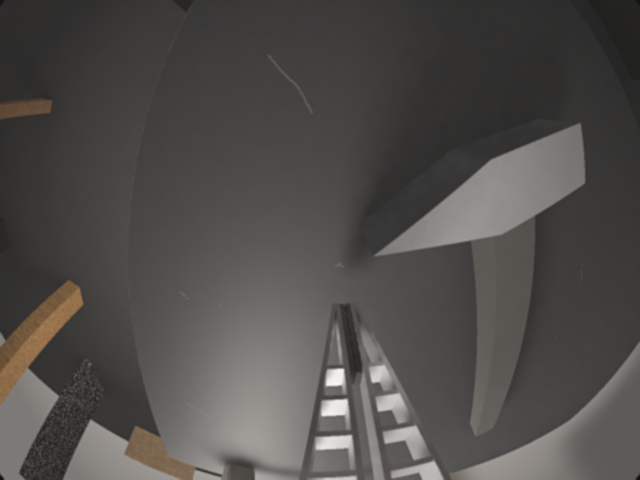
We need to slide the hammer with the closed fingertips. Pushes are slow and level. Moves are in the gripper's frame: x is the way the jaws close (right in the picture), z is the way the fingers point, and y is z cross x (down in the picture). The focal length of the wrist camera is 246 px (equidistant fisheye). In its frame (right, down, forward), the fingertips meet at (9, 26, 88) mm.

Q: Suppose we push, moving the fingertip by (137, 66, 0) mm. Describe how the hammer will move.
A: It slides, and turns counterclockwise by about 20° (seen from above).

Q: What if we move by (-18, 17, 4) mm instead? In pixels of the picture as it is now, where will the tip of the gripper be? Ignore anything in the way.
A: (299, 336)
